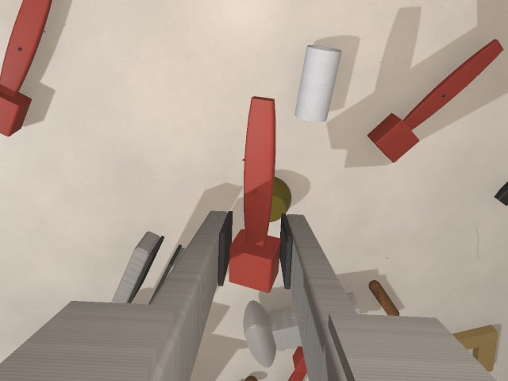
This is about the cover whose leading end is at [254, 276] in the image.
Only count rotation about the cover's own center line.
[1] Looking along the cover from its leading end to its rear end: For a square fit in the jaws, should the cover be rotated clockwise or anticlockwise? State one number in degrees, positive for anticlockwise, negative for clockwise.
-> -18
